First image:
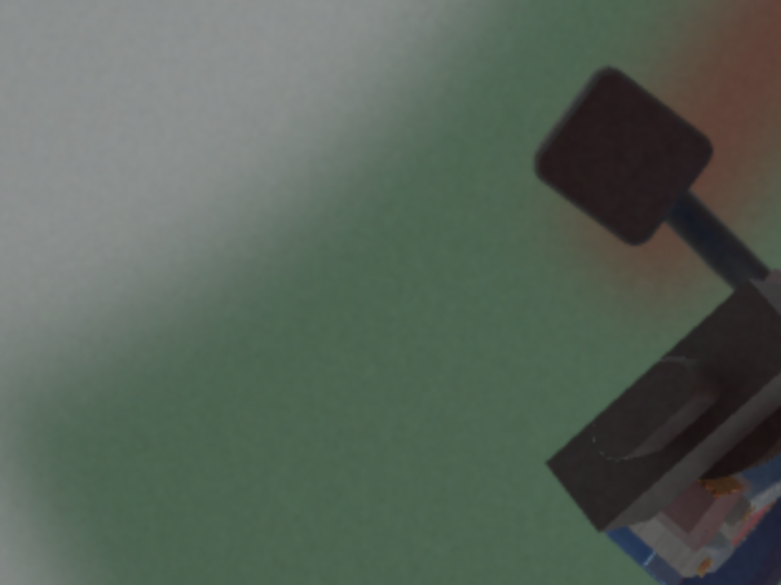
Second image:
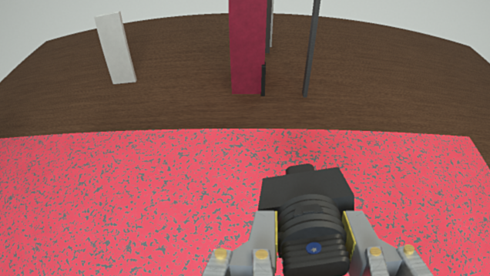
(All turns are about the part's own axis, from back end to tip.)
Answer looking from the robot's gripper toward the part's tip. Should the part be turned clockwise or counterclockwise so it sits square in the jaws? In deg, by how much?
11° clockwise
